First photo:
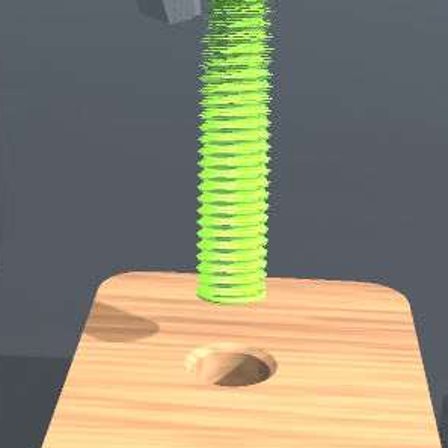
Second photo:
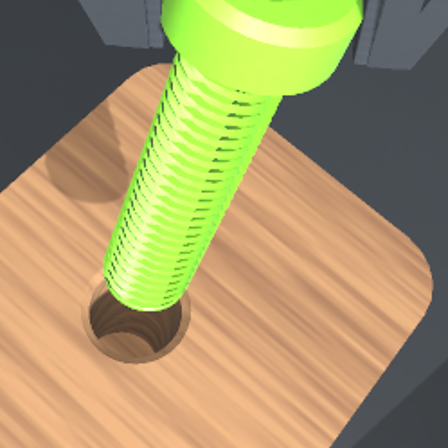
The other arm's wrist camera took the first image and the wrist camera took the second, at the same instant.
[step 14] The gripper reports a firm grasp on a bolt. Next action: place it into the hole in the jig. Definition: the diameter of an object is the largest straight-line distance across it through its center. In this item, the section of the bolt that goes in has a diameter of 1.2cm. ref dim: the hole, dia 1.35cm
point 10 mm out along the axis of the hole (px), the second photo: [142, 285]

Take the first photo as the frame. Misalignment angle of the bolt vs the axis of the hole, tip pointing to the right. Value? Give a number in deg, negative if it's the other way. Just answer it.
+1
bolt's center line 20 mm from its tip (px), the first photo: [233, 177]

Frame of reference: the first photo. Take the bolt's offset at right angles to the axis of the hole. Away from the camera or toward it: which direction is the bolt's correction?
Toward the camera.
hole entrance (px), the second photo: [136, 308]
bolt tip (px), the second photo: [145, 273]
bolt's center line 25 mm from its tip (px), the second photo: [190, 166]

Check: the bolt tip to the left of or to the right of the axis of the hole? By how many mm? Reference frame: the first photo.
left, 0.5 mm
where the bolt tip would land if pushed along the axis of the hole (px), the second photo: [137, 302]
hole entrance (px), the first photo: [231, 363]
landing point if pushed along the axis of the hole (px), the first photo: [228, 361]
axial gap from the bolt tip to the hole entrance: 12.3 mm
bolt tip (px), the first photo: [230, 296]
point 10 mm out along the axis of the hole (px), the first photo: [233, 311]

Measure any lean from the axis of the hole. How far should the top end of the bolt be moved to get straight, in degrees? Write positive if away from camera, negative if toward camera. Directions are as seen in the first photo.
-12°

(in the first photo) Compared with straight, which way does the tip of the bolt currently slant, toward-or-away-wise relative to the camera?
Toward the camera
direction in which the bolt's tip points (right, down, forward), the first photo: [-0.02, 0.96, 0.26]
